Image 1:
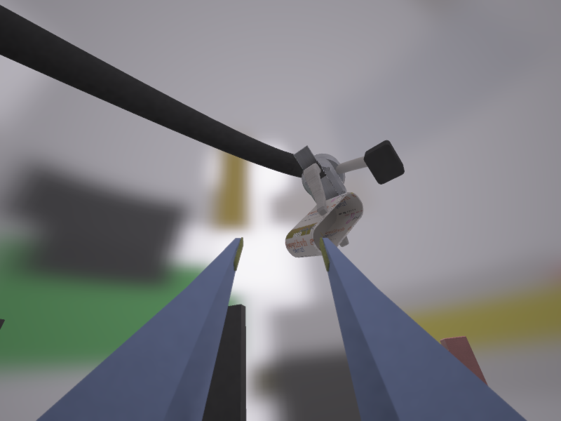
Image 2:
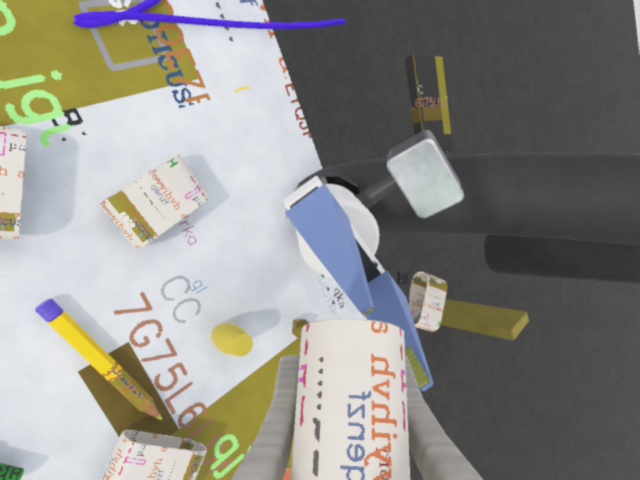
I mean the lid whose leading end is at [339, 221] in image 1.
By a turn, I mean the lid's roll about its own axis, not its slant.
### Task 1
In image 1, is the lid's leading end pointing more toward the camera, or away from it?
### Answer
Toward
